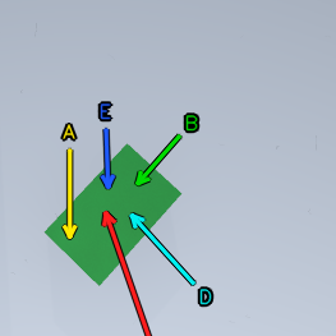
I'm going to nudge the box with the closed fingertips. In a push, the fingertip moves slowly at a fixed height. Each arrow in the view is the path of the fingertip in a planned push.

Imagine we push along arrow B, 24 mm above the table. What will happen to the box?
It slides along with almost no turn.
